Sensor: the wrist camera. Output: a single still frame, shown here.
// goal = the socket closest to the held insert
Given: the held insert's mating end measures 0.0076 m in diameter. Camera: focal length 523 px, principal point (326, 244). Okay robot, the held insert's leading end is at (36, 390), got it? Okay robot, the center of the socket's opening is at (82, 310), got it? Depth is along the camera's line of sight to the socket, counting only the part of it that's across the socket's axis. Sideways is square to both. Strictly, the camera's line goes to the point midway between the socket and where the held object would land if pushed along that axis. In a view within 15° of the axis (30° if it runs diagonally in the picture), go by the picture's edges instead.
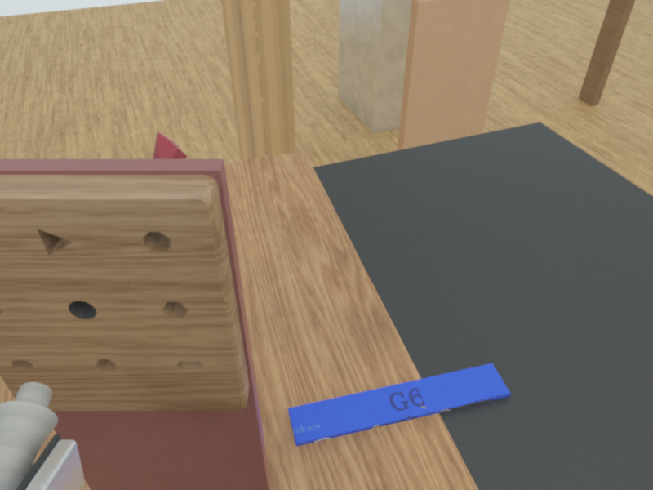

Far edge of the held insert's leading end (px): (33, 397)
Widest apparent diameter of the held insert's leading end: 33 px
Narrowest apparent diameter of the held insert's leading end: 16 px
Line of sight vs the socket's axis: 52°
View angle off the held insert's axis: 61°
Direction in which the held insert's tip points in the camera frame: [-0.05, -0.68, 0.73]
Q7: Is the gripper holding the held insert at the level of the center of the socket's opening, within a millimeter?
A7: No
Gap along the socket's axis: 28.9 mm
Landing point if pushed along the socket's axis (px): (78, 306)
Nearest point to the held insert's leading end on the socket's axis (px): (41, 394)
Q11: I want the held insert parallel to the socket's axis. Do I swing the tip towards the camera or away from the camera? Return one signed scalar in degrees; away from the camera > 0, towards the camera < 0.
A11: 1
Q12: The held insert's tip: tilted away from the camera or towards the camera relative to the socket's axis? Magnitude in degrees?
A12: 1° towards
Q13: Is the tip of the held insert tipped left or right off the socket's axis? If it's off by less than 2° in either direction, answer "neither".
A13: Left
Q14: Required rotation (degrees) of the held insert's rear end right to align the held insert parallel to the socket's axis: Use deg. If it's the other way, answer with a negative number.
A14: -4
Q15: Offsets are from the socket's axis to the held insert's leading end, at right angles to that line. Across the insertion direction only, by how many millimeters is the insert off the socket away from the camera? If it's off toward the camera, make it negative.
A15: -1.2 mm
